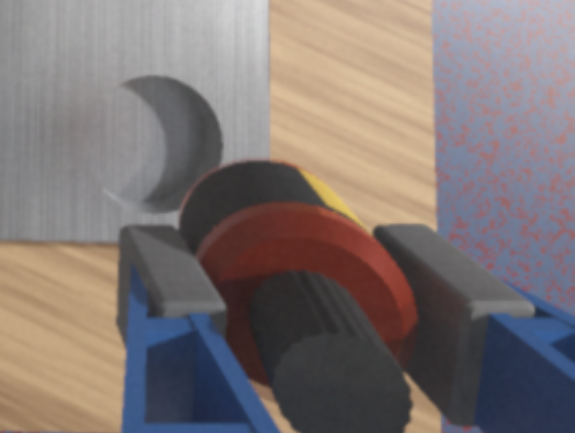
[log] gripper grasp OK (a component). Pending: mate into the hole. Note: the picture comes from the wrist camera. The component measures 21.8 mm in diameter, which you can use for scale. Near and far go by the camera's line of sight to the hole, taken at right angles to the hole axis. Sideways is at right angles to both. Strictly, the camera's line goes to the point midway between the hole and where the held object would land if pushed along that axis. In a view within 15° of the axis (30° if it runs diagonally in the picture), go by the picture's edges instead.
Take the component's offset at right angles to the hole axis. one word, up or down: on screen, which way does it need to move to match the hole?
up
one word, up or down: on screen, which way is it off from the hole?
down
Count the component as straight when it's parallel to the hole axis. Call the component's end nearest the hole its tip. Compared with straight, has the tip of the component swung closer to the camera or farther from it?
farther
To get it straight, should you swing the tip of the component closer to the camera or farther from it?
closer
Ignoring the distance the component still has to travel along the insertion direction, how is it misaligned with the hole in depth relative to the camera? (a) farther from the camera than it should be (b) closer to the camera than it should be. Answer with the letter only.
a
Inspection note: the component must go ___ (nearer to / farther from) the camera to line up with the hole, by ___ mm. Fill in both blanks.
Nearer to, 3.1 mm
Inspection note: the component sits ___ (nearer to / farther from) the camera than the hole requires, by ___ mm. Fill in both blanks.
Farther from, 3.1 mm
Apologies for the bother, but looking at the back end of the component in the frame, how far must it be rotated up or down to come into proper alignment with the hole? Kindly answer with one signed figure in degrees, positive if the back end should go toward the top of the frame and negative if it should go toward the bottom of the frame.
+13°
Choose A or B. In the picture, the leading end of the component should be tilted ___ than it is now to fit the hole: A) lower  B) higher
A
